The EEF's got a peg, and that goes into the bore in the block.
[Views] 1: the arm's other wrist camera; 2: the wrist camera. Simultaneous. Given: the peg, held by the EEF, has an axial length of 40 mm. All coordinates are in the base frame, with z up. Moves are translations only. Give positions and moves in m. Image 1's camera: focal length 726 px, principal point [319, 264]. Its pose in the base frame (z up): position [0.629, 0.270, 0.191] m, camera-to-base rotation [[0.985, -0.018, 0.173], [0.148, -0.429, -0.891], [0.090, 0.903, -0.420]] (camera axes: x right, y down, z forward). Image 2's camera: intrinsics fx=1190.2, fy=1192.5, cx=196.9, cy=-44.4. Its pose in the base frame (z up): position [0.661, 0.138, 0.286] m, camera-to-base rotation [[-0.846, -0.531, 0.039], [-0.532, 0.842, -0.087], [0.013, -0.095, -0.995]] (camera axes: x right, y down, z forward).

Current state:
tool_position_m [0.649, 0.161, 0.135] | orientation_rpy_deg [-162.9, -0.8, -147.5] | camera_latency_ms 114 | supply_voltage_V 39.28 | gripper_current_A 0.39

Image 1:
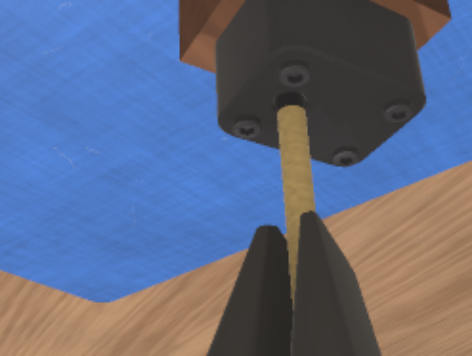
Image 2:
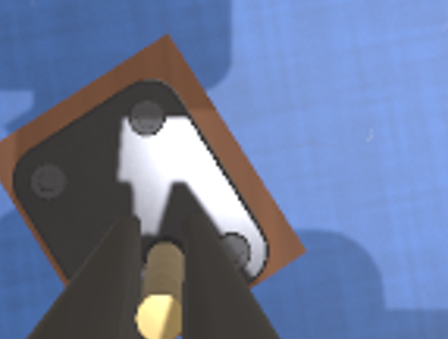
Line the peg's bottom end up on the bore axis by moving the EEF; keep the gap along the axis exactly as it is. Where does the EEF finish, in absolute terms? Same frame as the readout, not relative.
[0.649, 0.161, 0.135]
